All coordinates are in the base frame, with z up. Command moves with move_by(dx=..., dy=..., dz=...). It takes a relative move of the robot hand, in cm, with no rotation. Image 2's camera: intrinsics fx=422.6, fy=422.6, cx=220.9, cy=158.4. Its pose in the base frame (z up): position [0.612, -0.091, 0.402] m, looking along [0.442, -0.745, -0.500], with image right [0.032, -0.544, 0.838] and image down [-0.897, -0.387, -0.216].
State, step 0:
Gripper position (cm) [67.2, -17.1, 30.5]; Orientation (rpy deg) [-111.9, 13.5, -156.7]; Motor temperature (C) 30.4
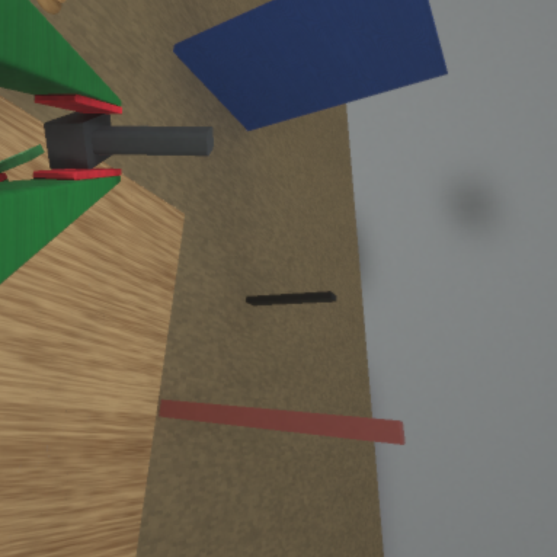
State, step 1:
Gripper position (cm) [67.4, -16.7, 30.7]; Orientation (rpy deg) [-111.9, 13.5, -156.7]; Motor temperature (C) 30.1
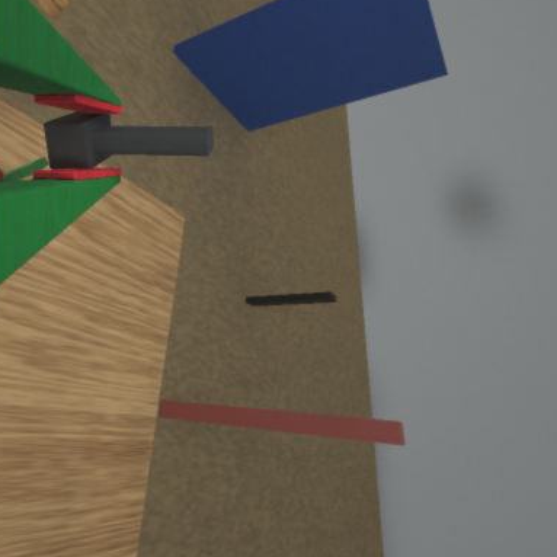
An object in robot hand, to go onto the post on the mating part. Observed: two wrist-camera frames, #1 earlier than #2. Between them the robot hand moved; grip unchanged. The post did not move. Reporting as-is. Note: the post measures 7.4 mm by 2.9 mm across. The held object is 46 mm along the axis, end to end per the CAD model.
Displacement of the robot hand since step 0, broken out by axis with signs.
[0.2, 0.4, 0.2]
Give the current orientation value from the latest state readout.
[-111.9, 13.5, -156.7]
